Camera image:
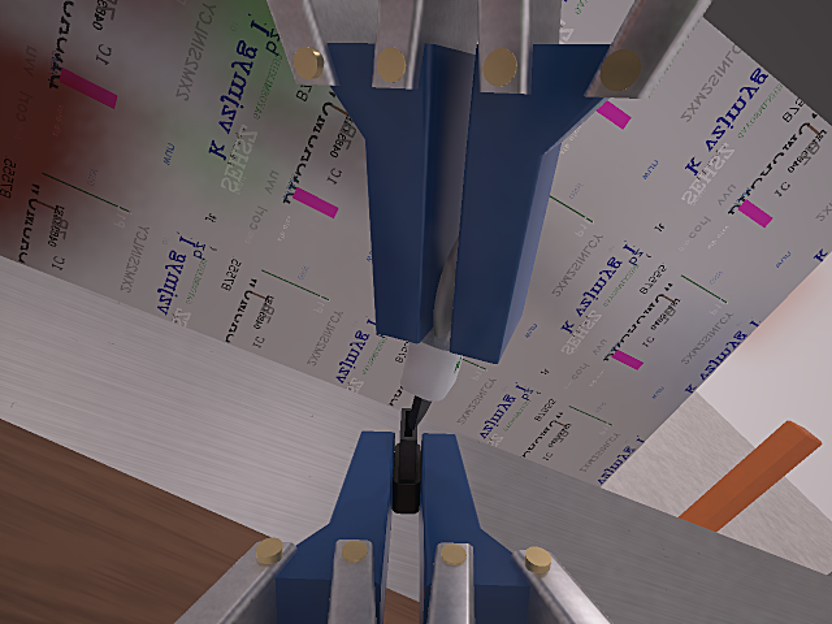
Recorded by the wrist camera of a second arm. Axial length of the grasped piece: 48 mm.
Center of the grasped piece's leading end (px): (418, 420)
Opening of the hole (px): (408, 423)
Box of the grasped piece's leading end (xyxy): [409, 410, 426, 430]
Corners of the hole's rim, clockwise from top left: (405, 410), (413, 411), (412, 436), (404, 436)
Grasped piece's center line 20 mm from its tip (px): (436, 351)
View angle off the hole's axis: 53°
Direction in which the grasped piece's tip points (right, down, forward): [-0.20, 0.87, 0.44]
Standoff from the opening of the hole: 8 mm
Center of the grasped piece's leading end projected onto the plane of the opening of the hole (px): (416, 446)
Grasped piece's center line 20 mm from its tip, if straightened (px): (421, 346)
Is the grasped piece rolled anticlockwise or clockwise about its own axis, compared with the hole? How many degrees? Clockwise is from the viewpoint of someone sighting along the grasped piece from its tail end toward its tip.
23° clockwise
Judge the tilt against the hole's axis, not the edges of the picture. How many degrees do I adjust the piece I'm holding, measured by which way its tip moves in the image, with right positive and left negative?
10°
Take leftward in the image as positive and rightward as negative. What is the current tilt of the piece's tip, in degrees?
10°
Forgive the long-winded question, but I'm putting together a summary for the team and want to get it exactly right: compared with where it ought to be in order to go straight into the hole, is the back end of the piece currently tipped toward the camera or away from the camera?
Toward
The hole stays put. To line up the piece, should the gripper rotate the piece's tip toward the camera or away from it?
Rotate the tip 4° toward the camera.
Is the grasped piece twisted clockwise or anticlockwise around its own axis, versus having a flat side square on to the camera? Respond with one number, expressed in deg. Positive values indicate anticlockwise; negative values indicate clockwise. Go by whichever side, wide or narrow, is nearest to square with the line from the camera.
-13
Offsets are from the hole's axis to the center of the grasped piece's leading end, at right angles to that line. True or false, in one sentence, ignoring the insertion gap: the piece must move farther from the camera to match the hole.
True, it must move farther from the camera.
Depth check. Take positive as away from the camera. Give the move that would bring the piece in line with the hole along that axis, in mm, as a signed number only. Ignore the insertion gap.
+9
